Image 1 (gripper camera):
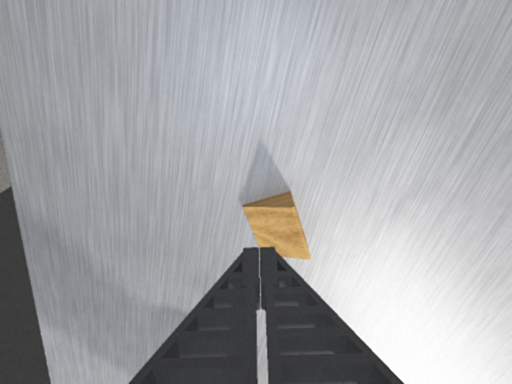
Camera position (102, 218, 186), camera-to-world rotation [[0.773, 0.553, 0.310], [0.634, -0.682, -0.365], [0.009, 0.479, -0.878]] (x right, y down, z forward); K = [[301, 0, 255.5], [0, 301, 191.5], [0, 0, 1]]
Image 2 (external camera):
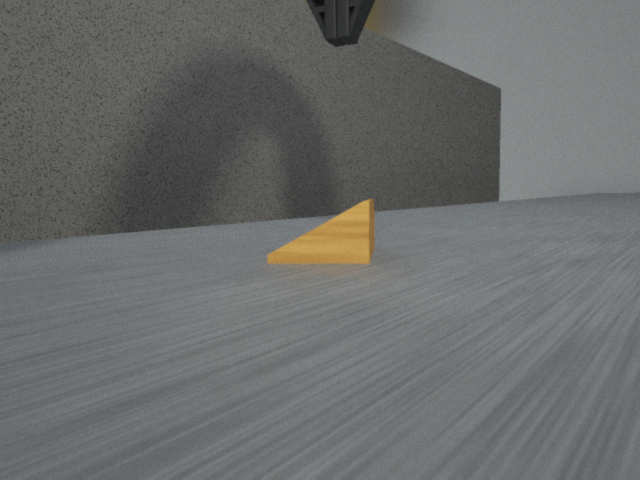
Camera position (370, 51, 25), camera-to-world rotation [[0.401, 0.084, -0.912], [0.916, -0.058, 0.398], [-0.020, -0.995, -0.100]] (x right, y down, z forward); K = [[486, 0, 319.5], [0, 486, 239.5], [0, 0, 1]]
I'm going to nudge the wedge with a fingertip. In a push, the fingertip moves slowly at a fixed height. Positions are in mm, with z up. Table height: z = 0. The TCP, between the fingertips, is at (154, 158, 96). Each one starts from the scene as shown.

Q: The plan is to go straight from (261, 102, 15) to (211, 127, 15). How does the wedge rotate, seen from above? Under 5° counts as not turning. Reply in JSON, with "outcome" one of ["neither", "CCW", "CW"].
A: {"outcome": "neither"}

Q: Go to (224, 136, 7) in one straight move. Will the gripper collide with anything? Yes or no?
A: Yes
